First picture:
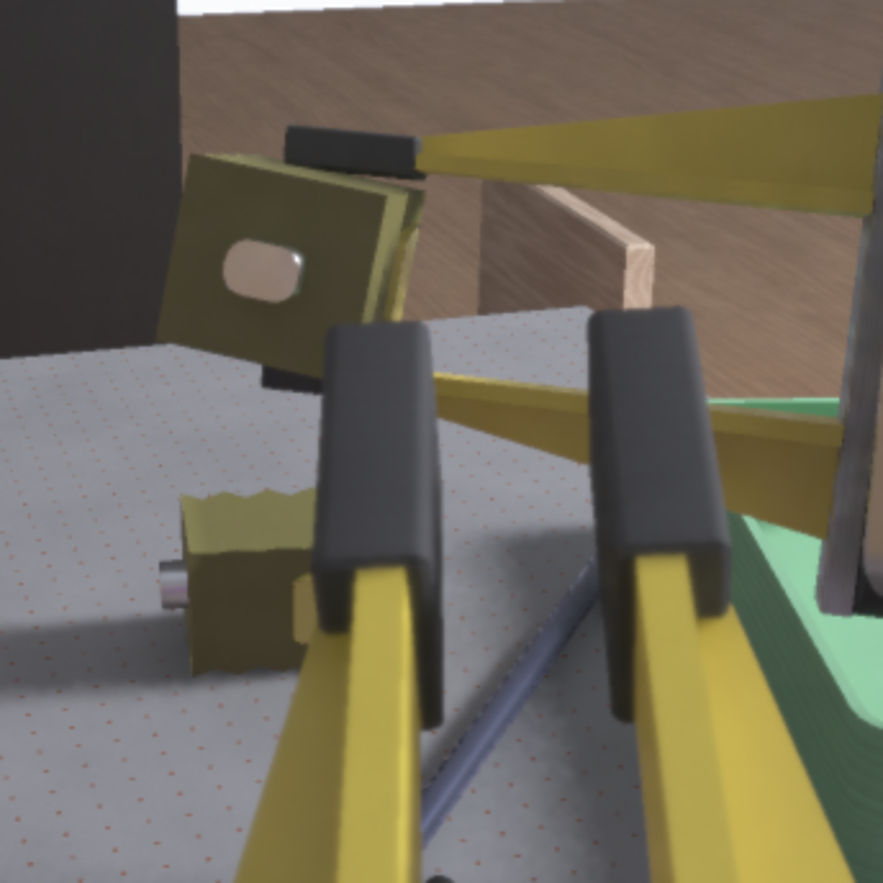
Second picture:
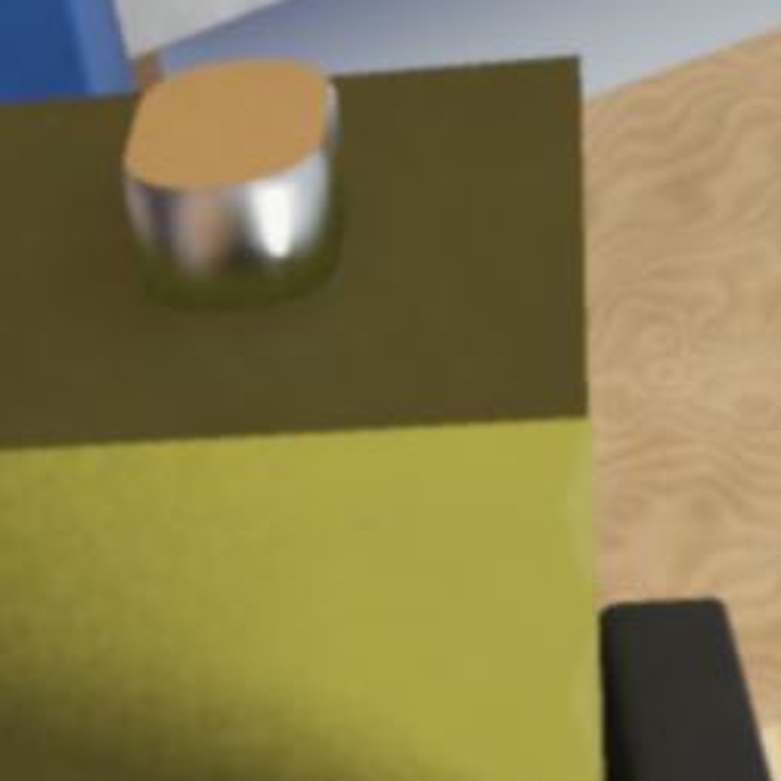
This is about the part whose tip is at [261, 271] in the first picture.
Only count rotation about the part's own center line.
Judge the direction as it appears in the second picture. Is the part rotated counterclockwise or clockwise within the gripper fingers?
Clockwise
